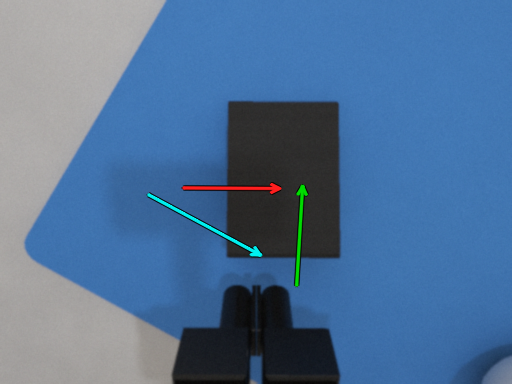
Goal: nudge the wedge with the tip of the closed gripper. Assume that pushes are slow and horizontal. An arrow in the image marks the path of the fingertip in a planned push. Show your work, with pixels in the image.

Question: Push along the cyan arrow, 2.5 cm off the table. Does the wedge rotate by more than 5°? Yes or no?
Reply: Center of mass: [281, 190]
Path: [148, 194] to [260, 254]
Looking along the push, its line passes 2.5 cm right of the center of mass.
Pushing on the right turns it counterclockwise.
Answer: Yes
